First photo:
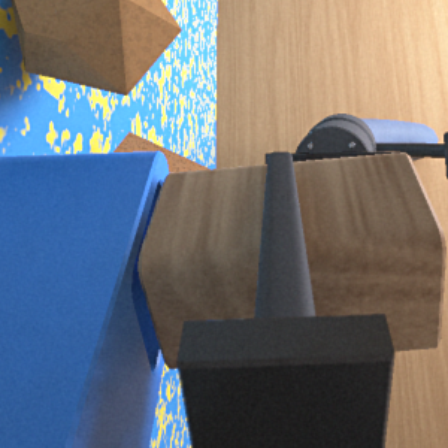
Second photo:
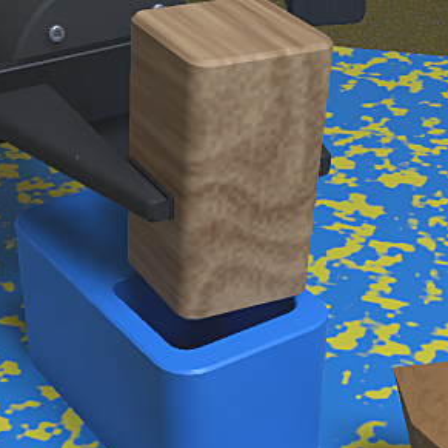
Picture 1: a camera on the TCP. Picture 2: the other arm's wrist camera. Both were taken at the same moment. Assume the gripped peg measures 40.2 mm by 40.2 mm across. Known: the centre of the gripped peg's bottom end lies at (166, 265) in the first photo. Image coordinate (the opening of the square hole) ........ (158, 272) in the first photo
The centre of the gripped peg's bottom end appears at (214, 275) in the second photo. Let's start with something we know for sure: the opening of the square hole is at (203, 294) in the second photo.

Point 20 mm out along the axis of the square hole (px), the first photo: (226, 270)
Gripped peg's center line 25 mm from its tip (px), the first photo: (254, 258)
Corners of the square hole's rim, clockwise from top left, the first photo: (161, 173), (177, 264), (155, 381), (129, 285)
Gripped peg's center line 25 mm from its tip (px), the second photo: (219, 196)
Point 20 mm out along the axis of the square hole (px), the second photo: (202, 233)
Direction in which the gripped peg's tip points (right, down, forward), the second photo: [-0.03, 0.82, 0.58]
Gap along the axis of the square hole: 4 mm
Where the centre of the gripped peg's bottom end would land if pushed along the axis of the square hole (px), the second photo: (214, 285)
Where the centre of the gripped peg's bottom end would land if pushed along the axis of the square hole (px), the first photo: (154, 266)
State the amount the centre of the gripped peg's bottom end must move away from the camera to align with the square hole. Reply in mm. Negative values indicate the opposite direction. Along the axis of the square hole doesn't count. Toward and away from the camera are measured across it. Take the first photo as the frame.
5
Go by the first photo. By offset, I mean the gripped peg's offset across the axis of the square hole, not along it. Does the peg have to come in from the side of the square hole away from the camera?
No
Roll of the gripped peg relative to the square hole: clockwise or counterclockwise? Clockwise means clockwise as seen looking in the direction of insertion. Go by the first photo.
Clockwise
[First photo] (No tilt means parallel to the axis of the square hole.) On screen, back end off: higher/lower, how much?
Higher, 3°
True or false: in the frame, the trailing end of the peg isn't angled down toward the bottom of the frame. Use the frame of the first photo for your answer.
True
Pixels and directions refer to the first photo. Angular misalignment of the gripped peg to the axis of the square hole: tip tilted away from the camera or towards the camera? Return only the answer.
Away
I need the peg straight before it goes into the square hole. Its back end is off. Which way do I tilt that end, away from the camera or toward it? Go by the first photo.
Away from the camera.
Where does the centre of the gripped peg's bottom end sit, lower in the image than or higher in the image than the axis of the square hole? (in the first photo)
Higher
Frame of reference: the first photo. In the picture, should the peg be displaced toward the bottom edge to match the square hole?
Yes
